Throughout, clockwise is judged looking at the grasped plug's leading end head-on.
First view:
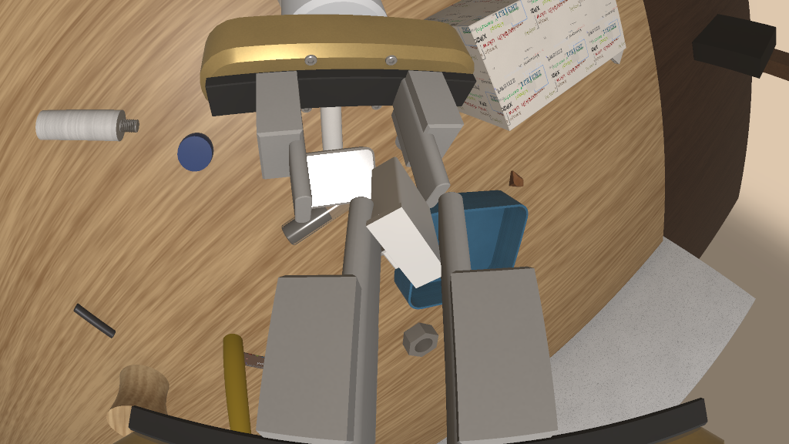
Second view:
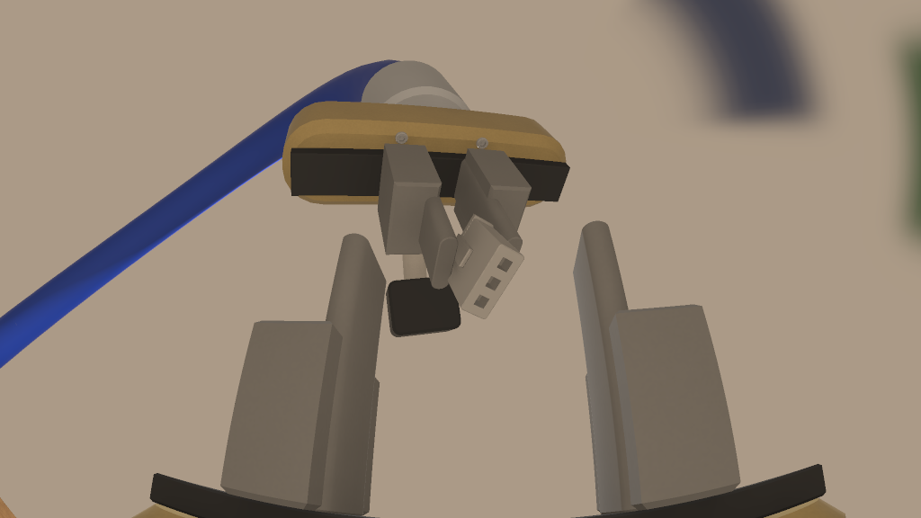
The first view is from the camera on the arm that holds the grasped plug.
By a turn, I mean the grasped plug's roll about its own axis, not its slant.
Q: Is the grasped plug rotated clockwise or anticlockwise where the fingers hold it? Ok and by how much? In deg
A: 26 degrees clockwise
